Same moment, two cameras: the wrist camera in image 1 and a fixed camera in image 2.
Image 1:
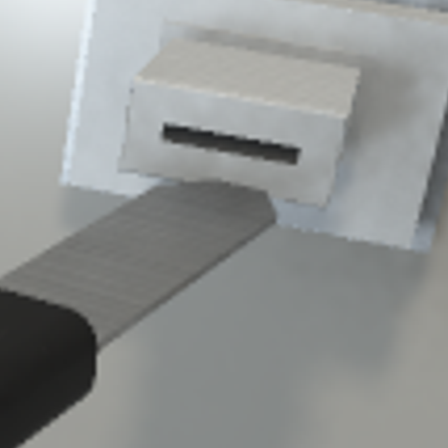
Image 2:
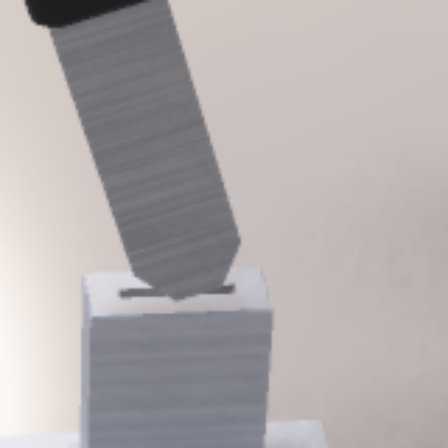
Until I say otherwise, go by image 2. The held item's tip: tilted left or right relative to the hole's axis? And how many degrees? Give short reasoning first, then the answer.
Tip at (198, 293)
50 mm back along its center line: (118, 45)
If it were straight, that would be at (212, 12)
The difference has a component of 91.8 px left
At about 6.86 px/mm, that's 91.8 / 6.86 = 13.4 mm
Its back end leans asin(13.4 / 50) = 16° that way, so its tip points right
Answer: right, 16°
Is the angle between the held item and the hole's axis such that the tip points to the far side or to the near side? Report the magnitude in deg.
far side, 8°
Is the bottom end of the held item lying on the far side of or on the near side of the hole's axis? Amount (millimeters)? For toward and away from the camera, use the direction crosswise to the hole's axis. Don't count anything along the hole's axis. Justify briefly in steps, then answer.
Image 2: tip at (198, 293), hole at (177, 291)
Image 1: tip at (240, 187), hole at (229, 144)
Let g be the gap along the axis, d the offset away from image 2's camera, and s the offset to the right in image 2
s ≈ 3.4 mm
In image 2 it looks -0.2 mm out along the axis: 0.83 g + 0.56 d = -0.2
In image 1 it looks 4.2 mm out along the axis: 0.23 g - 0.96 d - 0.17 s = 4.2
Solving: g = 2.7 mm, d = -4.3 mm
Answer: near side, 4.3 mm
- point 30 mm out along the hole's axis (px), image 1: (199, 197)
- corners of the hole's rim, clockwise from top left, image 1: (163, 123), (300, 147), (296, 165), (160, 140)
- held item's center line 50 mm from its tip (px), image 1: (56, 307)
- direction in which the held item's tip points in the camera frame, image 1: [0.54, -0.42, 0.73]
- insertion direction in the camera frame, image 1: [0.27, -0.41, 0.87]
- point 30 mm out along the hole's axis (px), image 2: (184, 129)
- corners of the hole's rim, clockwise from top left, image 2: (118, 289), (234, 284), (236, 293), (119, 298)
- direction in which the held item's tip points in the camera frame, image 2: [0.21, 0.73, 0.65]
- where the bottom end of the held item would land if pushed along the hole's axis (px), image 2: (198, 307)
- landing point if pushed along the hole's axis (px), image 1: (242, 182)
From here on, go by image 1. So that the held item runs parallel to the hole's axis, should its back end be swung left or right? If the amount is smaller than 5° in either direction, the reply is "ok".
right
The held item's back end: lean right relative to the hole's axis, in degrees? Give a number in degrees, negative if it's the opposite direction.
-17
